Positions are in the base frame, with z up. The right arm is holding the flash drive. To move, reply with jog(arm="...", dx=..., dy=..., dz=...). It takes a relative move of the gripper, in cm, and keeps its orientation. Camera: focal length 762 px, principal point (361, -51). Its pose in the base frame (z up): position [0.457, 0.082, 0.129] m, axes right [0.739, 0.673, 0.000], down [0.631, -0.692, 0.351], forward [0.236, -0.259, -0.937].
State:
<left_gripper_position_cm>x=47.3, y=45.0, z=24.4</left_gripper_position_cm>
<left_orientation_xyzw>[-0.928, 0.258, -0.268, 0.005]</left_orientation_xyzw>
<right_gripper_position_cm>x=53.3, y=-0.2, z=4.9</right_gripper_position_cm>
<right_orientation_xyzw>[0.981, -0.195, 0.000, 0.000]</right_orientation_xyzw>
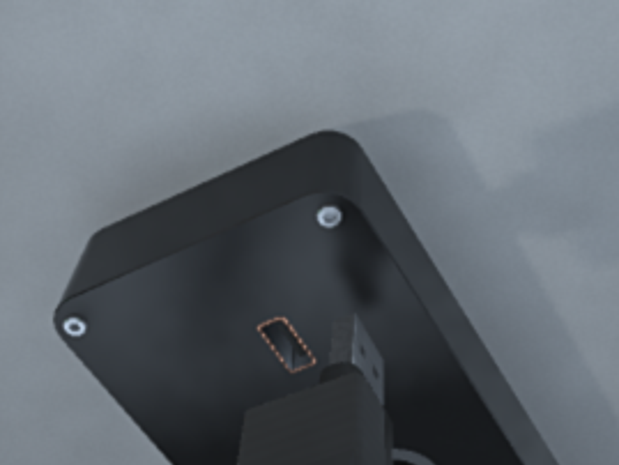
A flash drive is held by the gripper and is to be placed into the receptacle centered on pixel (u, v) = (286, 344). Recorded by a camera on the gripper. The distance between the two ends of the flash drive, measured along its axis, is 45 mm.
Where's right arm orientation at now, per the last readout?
[0.981, -0.195, 0.000, 0.000]
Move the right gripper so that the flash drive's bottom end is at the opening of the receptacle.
jog(arm="right", dx=-0.5, dy=-1.5, dz=-0.6)
